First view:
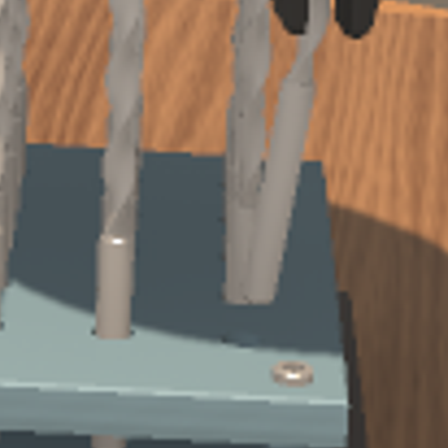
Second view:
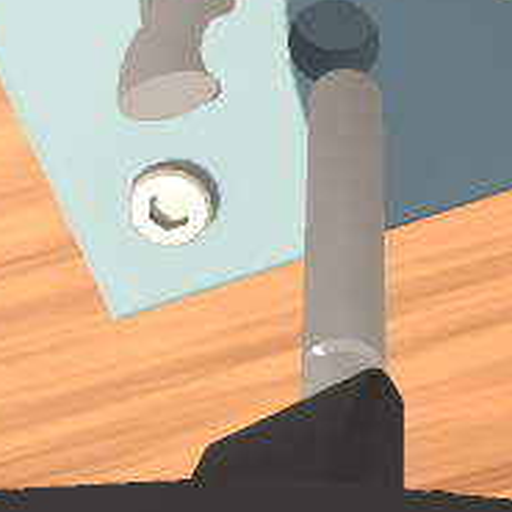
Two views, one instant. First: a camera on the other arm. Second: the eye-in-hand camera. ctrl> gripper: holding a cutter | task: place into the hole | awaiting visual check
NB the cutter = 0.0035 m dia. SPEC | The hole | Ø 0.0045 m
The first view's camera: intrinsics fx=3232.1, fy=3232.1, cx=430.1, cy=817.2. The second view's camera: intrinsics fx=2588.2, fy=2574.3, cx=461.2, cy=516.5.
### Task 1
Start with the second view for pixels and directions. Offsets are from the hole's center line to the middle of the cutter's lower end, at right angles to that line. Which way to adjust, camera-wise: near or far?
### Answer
Near.
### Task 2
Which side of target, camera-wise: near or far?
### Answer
Far.
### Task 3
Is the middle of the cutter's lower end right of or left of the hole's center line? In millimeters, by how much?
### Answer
Right, 0.7 mm
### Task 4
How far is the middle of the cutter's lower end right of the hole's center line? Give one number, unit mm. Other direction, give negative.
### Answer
+0.7
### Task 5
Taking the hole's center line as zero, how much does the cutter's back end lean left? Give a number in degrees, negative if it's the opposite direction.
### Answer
-1
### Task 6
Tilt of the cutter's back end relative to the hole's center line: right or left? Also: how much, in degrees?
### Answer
Right, 1°
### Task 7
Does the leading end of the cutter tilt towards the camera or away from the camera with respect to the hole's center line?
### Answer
Towards
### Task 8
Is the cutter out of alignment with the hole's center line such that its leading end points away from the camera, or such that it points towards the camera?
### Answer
Towards
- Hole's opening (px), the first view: (241, 339)
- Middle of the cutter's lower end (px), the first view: (256, 299)
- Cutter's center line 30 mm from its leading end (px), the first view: (312, 14)
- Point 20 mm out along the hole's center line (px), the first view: (252, 150)
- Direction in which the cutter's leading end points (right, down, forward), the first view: [-0.21, 0.85, 0.48]
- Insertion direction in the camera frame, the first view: [-0.08, 0.88, 0.47]
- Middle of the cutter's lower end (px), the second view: (345, 97)
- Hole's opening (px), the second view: (333, 42)
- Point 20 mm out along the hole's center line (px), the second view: (323, 207)
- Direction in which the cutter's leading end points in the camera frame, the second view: [-0.03, -0.62, 0.79]
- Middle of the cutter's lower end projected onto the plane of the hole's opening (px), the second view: (347, 64)
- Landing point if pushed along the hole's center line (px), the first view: (254, 340)
